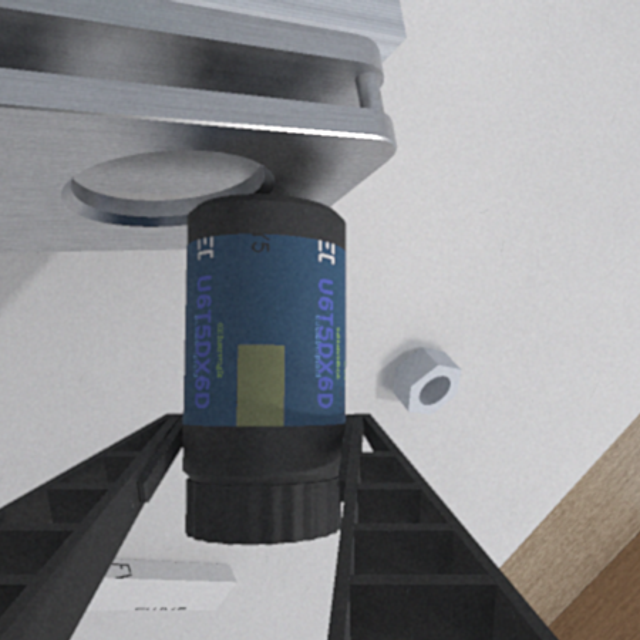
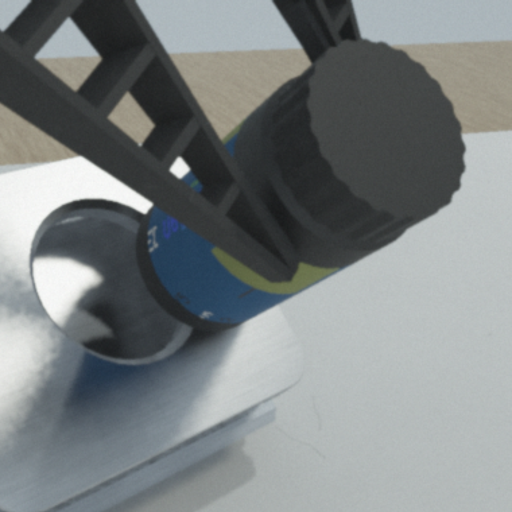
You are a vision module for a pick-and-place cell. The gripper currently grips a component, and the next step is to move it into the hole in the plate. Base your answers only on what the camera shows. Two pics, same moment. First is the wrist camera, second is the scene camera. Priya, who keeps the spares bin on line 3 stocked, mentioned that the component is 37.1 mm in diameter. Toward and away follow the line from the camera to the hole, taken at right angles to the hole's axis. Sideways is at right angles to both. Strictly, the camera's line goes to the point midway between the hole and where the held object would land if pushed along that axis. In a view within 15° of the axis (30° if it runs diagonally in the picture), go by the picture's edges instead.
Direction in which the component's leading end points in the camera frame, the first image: [0.00, -1.00, 0.07]
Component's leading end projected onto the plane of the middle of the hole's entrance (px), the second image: (194, 266)
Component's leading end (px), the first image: (268, 214)
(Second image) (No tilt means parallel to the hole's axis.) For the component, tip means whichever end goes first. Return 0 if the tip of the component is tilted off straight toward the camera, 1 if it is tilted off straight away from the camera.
1
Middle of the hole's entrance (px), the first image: (173, 193)
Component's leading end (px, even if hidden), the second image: (201, 261)
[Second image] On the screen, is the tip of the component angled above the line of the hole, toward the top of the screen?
Yes
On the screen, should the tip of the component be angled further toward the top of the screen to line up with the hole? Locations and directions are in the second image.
No
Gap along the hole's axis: 3.1 mm
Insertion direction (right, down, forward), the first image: [-0.17, -0.98, 0.10]
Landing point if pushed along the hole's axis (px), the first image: (266, 202)
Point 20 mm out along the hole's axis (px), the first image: (186, 283)
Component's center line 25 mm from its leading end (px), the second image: (252, 224)
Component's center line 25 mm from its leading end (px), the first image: (267, 319)
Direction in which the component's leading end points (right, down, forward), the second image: [-0.43, 0.27, 0.86]
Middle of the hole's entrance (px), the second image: (117, 278)
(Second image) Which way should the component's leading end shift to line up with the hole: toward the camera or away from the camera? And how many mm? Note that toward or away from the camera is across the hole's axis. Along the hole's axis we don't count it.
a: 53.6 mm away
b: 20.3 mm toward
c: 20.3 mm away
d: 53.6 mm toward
b
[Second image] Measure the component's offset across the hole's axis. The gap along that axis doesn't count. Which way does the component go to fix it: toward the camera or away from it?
Toward the camera, 20.3 mm.
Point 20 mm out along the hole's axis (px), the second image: (157, 236)
